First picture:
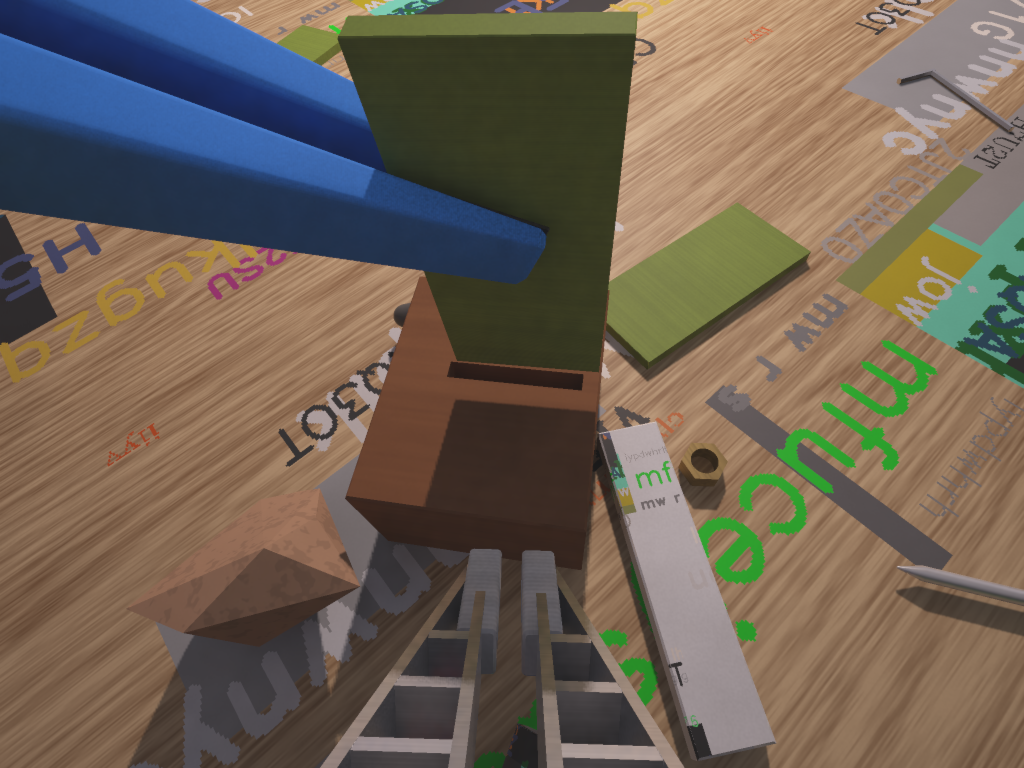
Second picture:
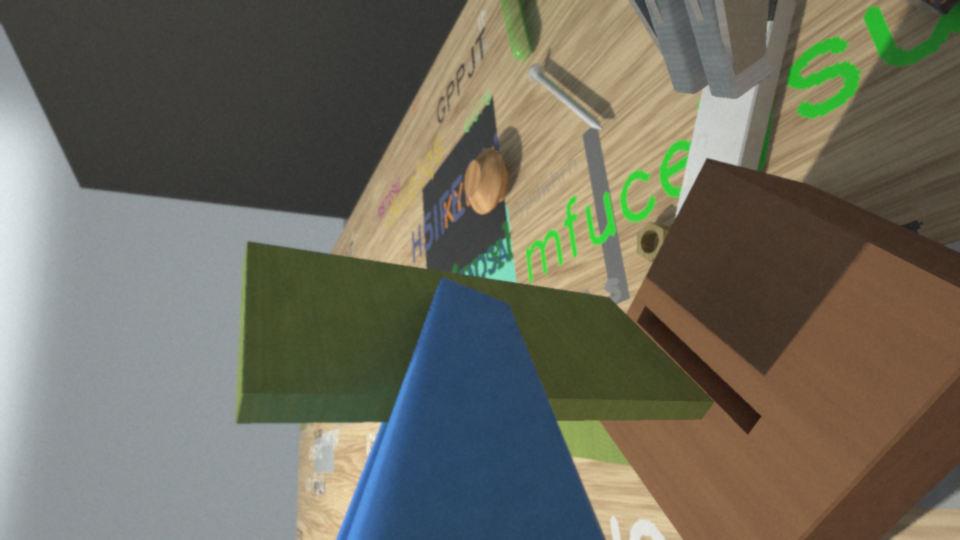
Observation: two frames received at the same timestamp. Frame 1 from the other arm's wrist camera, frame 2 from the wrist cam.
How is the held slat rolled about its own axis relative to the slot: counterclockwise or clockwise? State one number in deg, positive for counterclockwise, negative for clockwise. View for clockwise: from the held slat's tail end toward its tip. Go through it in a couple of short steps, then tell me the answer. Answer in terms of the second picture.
Across its tip, its midline runs from (645, 359) to (655, 342)
Matched to the slot, that would run from (644, 358) to (655, 342)
So it's rolled about 1° counterclockwise
So: 1
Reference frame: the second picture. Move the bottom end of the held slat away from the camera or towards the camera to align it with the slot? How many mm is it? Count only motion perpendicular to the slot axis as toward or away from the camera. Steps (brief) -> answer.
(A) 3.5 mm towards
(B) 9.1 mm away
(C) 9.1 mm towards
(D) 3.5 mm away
The second picture: tip at (650, 350), slot at (690, 362)
The first picture: tip at (527, 358), slot at (514, 375)
Let g be the gap along the axis, d the offset away from the second picture's camera, and s the offset downward in the second picture
s ≈ -2.9 mm
In the second picture it looks 8.8 mm out along the axis: 0.65 g + 0.76 d + 0.01 s = 8.8
In the first picture it looks 4.4 mm across the axis (right is positive): 0.91 d - 0.41 s = 4.4
Solving: g = 9.5 mm, d = 3.5 mm
So: A
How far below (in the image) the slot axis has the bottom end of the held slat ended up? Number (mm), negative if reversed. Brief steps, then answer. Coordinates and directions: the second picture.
Tip at (650, 350), slot at (690, 362)
Gap along the axis ≈ 9.5 mm
Pushed straight in, it lands at (678, 350)
Its miss has a component of 11.8 px up in the image
Scale that way ≈ 4.13 px/mm
Offset = 11.8 / 4.13 = 2.9 mm
So: -2.9
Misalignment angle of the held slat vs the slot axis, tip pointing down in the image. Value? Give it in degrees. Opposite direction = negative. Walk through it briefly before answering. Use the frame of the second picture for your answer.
Tip at (650, 350)
50 mm back along its center line: (468, 334)
If it were straight, that would be at (462, 351)
The difference has a component of 15.9 px up in the image
At about 5.2 px/mm, that's 15.9 / 5.2 = 3.1 mm
Its tail end leans asin(3.1 / 50) = 4° that way, so its tip points down in the image
So: 4
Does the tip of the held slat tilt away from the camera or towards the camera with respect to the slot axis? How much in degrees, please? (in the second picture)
Away, 3°
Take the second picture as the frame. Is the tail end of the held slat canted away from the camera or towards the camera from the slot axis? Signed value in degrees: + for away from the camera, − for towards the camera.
-3
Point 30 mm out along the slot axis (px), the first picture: (505, 311)
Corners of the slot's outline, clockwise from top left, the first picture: (450, 361), (583, 374), (581, 390), (446, 377)
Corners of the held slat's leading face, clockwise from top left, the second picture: (609, 296), (715, 401), (702, 419), (600, 312)
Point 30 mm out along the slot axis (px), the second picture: (593, 364)
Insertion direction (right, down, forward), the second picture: [0.89, 0.07, 0.46]
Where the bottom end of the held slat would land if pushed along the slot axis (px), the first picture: (529, 376)
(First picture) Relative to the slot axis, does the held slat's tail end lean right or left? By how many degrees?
Left, 1°
